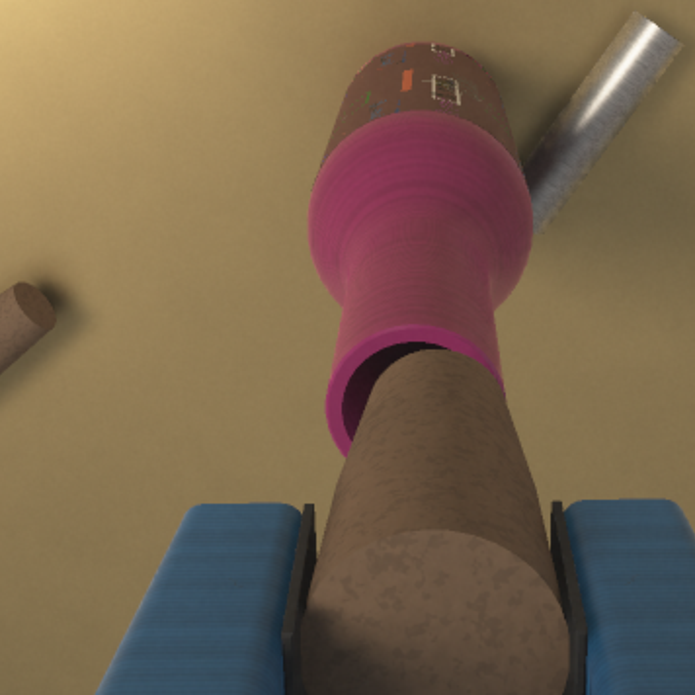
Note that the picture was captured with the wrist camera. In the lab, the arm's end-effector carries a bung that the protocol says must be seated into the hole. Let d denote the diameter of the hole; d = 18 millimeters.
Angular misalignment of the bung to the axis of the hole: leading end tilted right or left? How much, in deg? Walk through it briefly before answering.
Leading end at (437, 415)
30 mm back along its center line: (435, 558)
If it were straight, that would be at (439, 581)
The difference has a component of 4.6 px left
At about 12.48 px/mm, that's 4.6 / 12.48 = 0.4 mm
Its tail end leans asin(0.4 / 30) = 1° that way, so its leading end points right
Final answer: Right, 1°

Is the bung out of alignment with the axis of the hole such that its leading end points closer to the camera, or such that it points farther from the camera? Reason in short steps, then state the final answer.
If it were straight, the bung would be seen about 26° from end-on
It's seen about 22° from end-on
Its tail end leans 26 - 22 = 4° closer to the camera, so its leading end points farther from the camera
Final answer: Farther

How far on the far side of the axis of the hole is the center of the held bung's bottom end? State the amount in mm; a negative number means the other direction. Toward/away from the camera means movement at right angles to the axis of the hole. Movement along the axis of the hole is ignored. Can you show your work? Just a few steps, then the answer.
Leading end at (437, 415), hole at (415, 410)
Gap along the axis ≈ 19.3 mm
Pushed straight in, it lands at (435, 343)
Its miss has a component of 66.8 px closer to the camera
Scale that way ≈ 7.62 px/mm
Offset = 66.8 / 7.62 = 8.8 mm
Final answer: -8.8

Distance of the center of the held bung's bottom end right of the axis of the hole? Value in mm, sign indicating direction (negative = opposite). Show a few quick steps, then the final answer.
Leading end at (437, 415), hole at (415, 410)
Gap along the axis ≈ 19.3 mm
Pushed straight in, it lands at (435, 343)
Its miss has a component of 19.7 px right
Scale that way ≈ 8.3 px/mm
Offset = 19.7 / 8.3 = 2.4 mm
Final answer: 2.4

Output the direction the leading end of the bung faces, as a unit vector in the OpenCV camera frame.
[0.02, -0.23, 0.97]
